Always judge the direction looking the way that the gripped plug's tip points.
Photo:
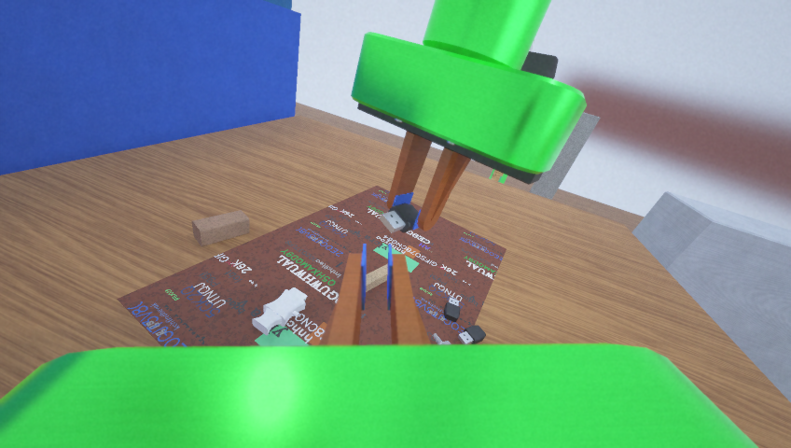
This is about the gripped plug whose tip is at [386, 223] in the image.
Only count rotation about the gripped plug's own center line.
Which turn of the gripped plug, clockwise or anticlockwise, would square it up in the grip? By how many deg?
clockwise, 19.4 deg

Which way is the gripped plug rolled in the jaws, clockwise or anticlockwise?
anticlockwise
